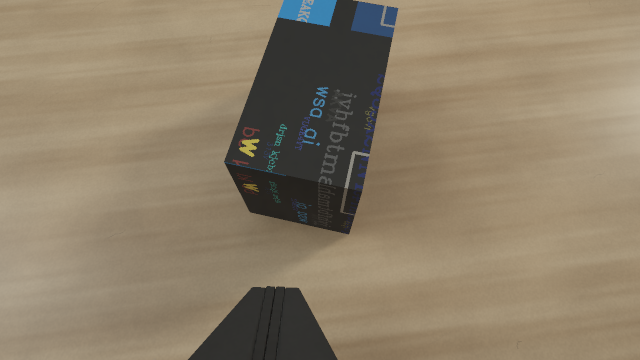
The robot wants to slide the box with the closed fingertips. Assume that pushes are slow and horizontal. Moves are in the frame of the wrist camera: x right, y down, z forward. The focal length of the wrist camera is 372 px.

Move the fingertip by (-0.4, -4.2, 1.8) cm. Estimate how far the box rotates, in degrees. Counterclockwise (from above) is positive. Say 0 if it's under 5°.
-11
